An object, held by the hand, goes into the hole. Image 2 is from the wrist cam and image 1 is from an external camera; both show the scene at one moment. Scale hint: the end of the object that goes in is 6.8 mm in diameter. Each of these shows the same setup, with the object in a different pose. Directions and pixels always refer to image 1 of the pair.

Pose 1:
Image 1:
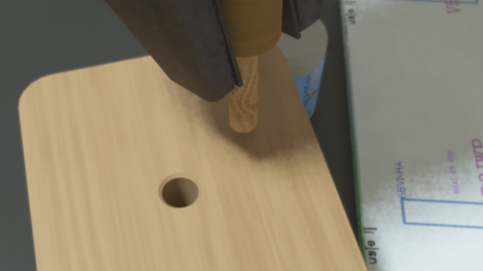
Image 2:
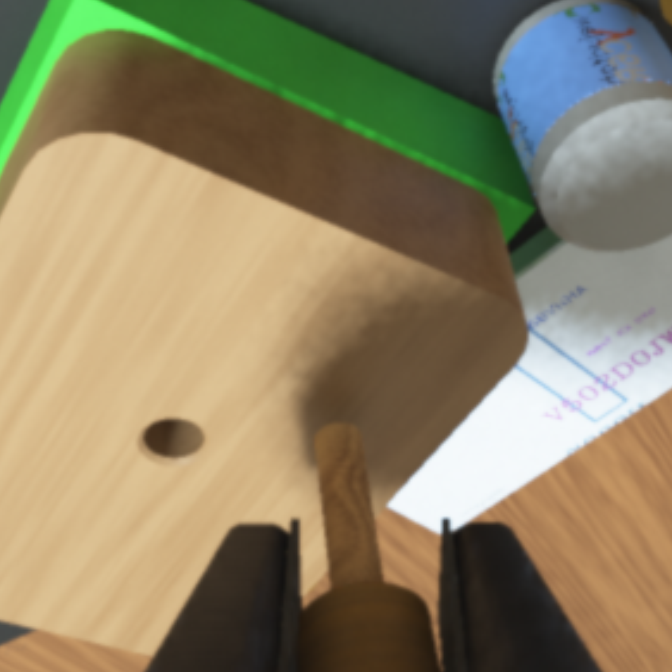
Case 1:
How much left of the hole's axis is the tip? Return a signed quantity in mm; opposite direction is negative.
-16.5
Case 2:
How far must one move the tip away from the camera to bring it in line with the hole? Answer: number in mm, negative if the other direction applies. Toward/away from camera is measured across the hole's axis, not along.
-17.2
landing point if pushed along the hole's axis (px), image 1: (243, 129)

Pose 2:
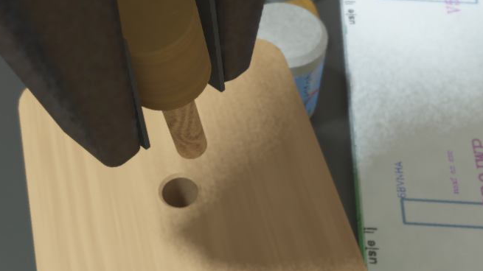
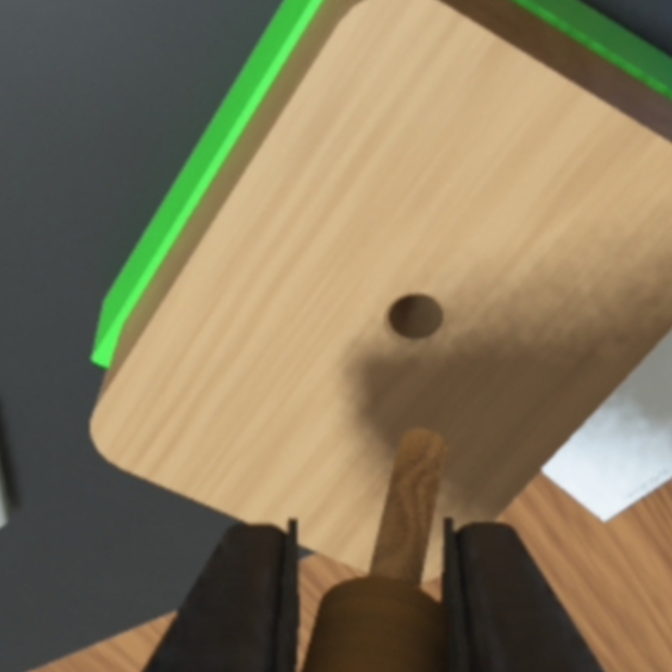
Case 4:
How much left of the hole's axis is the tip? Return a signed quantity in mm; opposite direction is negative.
-3.7
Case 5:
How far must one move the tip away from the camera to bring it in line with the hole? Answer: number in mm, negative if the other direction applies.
4.5
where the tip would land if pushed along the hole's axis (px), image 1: (197, 204)
